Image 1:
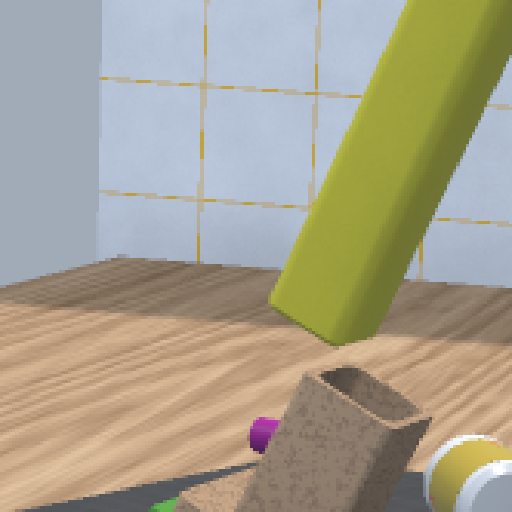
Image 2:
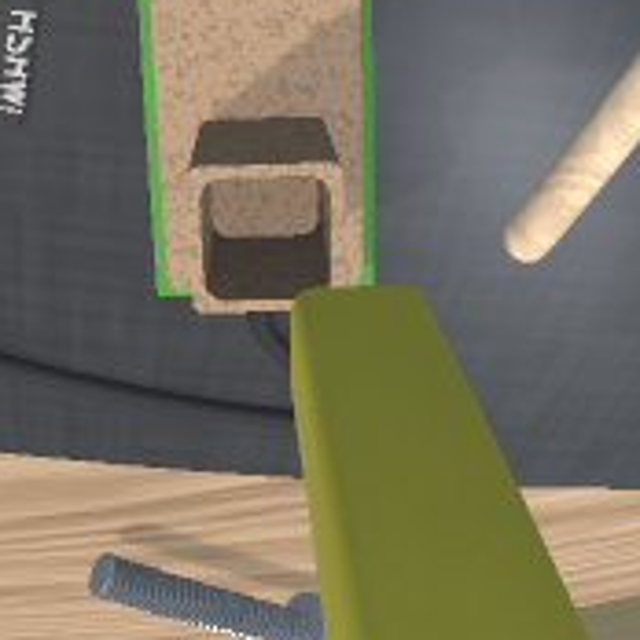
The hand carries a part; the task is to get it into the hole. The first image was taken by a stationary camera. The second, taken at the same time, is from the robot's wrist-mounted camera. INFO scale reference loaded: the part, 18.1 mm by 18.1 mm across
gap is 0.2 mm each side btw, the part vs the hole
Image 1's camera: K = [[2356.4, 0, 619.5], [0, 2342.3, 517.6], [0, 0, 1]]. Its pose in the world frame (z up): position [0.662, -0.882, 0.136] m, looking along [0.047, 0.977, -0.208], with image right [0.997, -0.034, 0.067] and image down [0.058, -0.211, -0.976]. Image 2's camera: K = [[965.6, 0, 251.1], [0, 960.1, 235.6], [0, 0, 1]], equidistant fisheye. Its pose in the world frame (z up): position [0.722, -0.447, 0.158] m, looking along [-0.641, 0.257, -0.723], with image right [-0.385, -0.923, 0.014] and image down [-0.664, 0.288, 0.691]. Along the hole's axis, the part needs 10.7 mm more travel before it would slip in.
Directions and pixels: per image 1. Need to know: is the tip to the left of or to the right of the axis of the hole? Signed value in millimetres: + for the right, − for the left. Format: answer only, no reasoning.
-15.1
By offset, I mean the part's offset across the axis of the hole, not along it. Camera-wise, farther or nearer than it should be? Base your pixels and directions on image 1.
Nearer
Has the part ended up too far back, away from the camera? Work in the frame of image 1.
No
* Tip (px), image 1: [320, 323]
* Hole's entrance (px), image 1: [370, 393]
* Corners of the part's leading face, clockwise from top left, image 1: [268, 307], [307, 298], [370, 338], [333, 348]
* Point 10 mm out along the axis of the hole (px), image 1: [392, 351]
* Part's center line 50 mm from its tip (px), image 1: [427, 96]
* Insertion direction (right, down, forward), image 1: [-0.47, 0.82, 0.32]
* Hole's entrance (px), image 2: [266, 239]
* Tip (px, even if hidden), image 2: [357, 344]
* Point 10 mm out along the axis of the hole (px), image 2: [267, 263]
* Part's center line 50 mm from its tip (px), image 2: [425, 576]
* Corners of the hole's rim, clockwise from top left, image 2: [197, 179], [330, 174], [332, 297], [204, 301]
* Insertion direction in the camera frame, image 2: [0.00, -0.31, 0.95]
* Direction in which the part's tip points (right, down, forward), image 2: [-0.03, -0.32, 0.95]
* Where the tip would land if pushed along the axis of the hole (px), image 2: [349, 313]
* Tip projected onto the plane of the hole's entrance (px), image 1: [296, 369]
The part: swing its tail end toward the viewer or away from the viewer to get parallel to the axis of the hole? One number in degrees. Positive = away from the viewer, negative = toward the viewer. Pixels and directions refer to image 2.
-1
